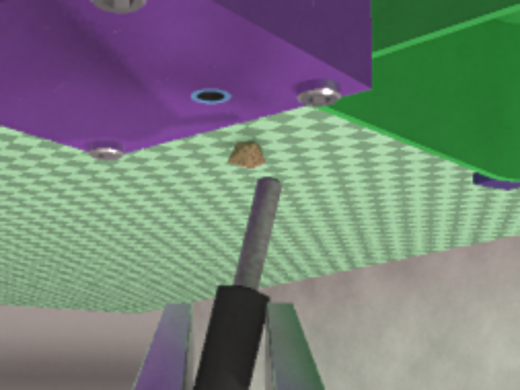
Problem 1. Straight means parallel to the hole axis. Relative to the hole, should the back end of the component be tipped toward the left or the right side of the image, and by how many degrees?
Toward the right side, 13.2 degrees
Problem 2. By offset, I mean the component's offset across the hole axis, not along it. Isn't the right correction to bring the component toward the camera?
Yes
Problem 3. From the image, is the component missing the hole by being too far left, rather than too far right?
No
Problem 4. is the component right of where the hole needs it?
yes
